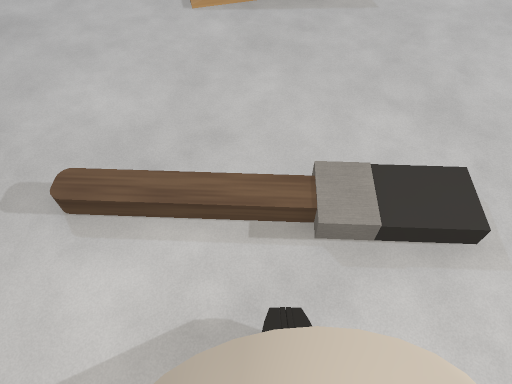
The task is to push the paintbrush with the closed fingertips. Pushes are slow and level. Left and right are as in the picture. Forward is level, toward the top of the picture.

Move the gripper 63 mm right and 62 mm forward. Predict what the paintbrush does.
It slides, and turns counterclockwise by about 15° (seen from above).

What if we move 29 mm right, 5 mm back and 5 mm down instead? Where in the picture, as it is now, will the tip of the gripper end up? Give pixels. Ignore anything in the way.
(365, 336)

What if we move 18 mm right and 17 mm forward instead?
(327, 274)

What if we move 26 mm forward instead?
(281, 252)
